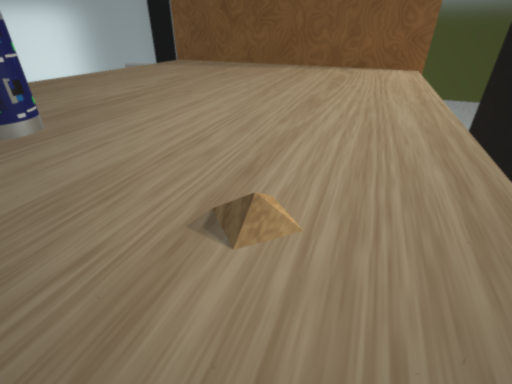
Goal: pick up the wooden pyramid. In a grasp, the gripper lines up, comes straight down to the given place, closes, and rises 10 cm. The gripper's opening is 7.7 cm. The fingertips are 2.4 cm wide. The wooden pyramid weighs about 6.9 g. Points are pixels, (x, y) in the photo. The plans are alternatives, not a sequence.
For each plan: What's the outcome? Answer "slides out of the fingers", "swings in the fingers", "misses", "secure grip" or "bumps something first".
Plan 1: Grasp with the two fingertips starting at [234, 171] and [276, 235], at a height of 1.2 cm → slides out of the fingers
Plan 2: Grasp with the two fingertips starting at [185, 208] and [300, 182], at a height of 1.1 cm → slides out of the fingers
